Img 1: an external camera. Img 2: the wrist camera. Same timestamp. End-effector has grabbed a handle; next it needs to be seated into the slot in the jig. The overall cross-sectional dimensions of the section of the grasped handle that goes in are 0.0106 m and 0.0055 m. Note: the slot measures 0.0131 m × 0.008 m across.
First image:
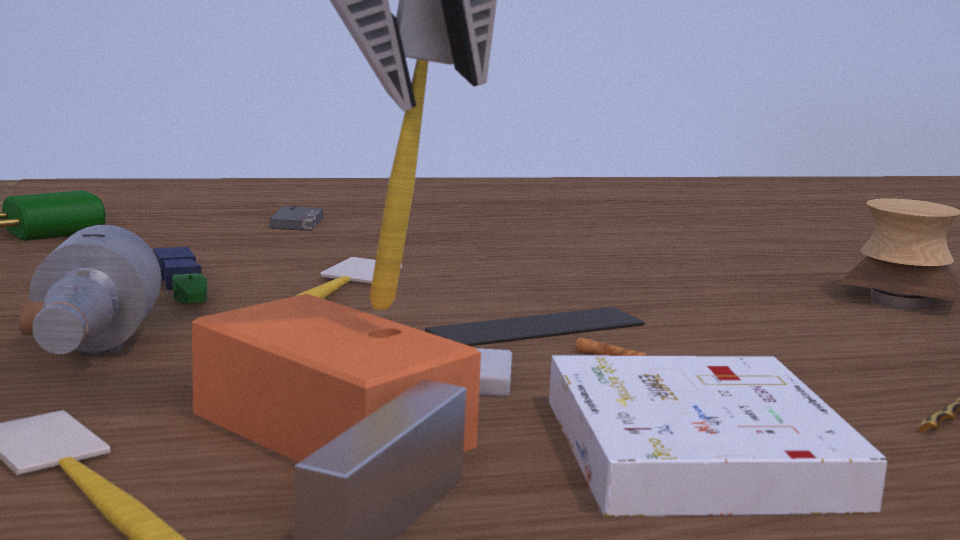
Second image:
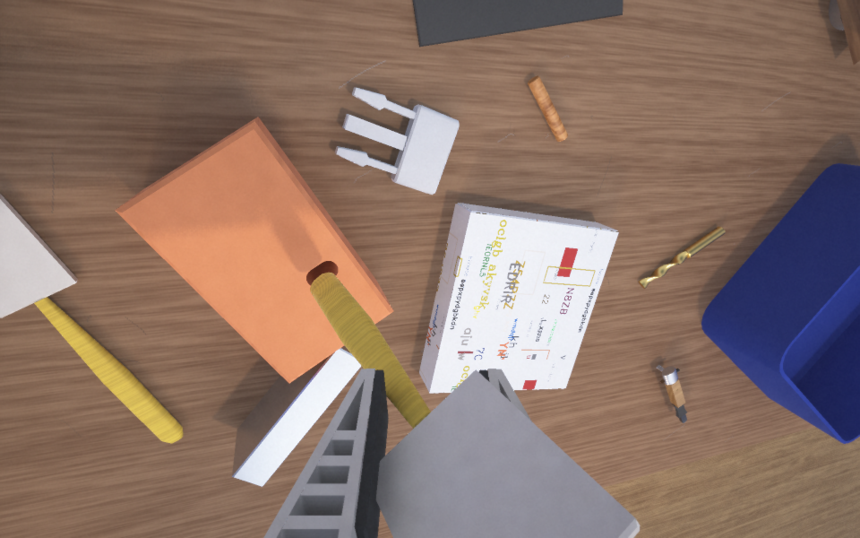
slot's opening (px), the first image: (384, 333)
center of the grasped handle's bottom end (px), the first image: (380, 308)
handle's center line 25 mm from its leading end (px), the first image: (392, 238)
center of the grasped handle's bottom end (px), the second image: (320, 280)
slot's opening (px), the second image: (322, 274)
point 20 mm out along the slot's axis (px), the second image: (328, 295)
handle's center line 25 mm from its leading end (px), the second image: (339, 306)
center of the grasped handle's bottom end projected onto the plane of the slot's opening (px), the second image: (318, 271)
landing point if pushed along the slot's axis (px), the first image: (379, 332)
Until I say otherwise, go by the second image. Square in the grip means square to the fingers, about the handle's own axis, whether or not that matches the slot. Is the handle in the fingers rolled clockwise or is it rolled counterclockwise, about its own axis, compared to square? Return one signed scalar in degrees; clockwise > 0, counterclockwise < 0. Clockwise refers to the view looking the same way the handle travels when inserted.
-34
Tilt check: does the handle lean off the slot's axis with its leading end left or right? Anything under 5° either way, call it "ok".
left
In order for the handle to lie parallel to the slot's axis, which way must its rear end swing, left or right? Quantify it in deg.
left, 9°
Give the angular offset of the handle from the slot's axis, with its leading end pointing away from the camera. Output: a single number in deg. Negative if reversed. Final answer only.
0
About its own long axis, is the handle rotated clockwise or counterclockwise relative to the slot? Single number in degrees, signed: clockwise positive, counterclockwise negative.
-3
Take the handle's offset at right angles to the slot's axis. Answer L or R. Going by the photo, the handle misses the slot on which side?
L
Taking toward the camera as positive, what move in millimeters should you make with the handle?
-1 mm
